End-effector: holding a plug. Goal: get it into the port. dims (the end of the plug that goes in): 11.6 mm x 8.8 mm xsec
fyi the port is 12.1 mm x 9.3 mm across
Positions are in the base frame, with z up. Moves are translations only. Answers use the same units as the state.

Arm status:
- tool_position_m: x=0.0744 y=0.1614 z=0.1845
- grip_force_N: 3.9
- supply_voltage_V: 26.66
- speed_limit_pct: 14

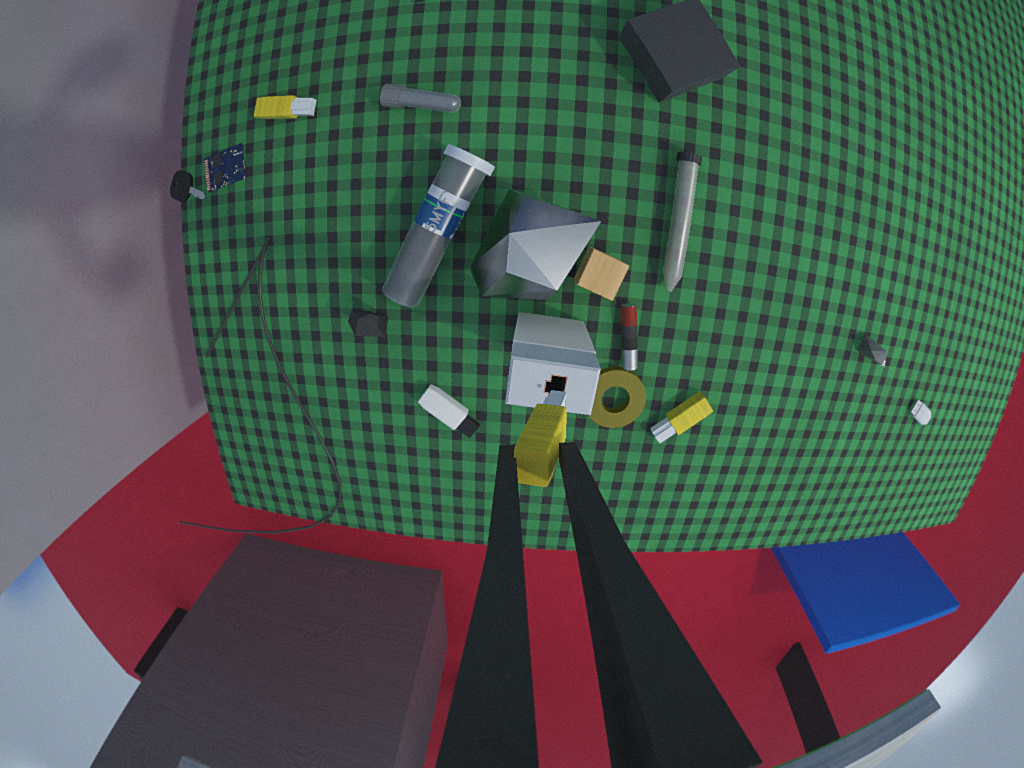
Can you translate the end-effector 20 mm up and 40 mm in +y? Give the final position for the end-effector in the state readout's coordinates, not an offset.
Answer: x=0.0744 y=0.2014 z=0.2045
